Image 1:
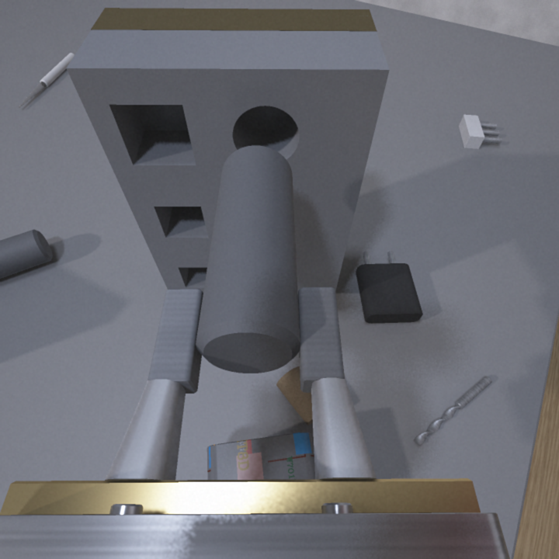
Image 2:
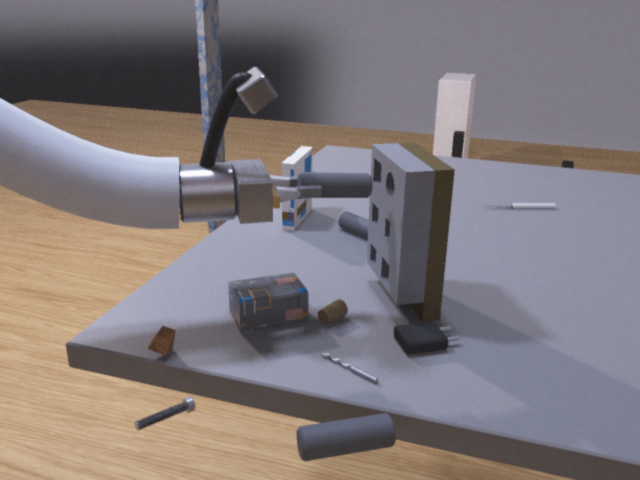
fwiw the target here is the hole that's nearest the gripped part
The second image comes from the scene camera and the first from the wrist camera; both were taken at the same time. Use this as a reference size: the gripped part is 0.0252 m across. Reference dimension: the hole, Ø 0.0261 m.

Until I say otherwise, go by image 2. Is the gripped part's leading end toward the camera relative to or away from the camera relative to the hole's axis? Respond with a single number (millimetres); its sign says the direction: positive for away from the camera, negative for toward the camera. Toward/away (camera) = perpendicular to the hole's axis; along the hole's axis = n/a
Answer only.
2.7

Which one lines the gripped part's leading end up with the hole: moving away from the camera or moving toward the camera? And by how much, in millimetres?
toward, 2.7 mm

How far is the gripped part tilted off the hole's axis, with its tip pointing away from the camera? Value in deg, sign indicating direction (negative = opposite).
1

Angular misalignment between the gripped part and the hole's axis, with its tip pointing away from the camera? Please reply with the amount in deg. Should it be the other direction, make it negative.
1
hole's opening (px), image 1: (266,137)
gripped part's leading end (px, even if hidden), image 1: (257,174)
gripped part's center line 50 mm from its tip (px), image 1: (251,283)
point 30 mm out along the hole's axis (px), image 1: (264,190)
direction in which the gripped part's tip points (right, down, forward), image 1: [-0.01, -0.79, 0.62]
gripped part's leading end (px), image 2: (369,185)
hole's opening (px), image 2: (390,185)
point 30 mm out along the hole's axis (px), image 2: (361,186)
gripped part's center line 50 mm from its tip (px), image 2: (320,185)
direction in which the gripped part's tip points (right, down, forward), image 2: [0.97, -0.01, 0.24]
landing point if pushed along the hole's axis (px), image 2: (389,184)
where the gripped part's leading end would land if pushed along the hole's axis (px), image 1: (259,138)
